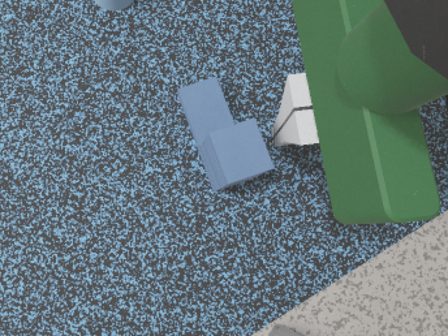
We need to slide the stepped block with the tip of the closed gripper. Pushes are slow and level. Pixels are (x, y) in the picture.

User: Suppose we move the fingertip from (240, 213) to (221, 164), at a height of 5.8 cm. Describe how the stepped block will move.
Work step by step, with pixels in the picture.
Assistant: In the picture, it goes mostly up.
The center of mass is at (227, 148). Projected to the push's height, it's at (235, 141).
The push's line passes left of the center of mass.
Pushing up, left of the center of mass, turns it clockwise.
Answer: It slides, and turns clockwise by about 15° (seen from above).
